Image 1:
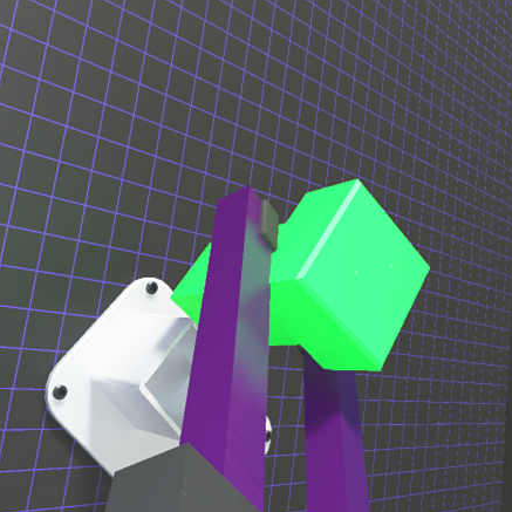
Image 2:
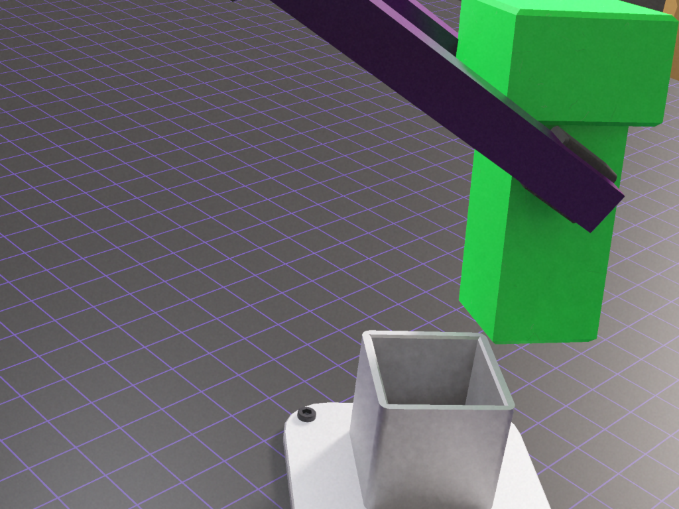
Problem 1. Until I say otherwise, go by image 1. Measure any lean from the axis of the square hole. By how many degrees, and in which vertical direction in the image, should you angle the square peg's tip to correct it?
5° up
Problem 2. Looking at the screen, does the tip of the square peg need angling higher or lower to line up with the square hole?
Higher
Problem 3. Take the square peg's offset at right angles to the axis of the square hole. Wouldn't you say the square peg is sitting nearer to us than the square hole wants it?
No
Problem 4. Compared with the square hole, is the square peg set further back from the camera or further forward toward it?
Further back
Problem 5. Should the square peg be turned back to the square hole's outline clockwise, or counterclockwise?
clockwise
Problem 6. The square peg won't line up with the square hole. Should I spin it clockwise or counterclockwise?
Spin it 4° clockwise.
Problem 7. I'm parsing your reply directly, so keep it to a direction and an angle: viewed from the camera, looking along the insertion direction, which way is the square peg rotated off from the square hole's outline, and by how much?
counterclockwise 4°
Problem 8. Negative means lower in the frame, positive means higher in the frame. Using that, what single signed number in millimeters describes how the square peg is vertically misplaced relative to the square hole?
+26 mm
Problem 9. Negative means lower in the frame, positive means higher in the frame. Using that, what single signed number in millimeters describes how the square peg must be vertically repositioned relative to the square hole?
-26 mm
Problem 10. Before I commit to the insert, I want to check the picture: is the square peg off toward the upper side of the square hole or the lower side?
It's off toward the upper side in the picture.
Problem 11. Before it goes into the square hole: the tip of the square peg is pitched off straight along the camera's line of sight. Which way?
Away from the lens
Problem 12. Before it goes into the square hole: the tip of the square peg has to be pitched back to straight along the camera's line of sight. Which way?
Toward the lens
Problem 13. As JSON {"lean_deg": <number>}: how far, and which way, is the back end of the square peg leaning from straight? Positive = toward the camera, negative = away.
{"lean_deg": 9}
